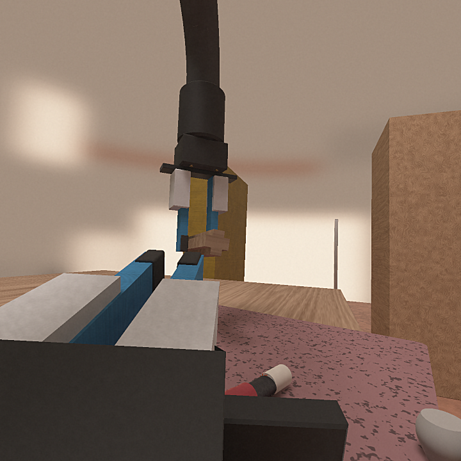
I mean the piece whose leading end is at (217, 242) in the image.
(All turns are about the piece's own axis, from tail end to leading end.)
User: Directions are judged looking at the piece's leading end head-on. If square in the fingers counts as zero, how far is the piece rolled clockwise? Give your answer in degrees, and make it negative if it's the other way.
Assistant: 8
